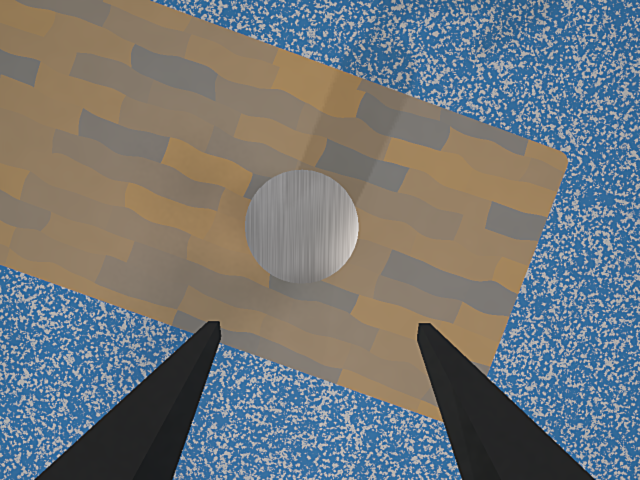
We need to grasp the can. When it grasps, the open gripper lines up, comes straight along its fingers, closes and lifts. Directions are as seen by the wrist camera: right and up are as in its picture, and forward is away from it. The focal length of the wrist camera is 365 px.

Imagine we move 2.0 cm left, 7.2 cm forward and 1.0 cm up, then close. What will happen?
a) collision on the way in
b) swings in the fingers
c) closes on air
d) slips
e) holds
d

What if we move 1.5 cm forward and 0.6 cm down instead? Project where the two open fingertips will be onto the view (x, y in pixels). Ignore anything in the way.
[231, 334] and [406, 335]

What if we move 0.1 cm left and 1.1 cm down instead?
[216, 360] and [413, 362]
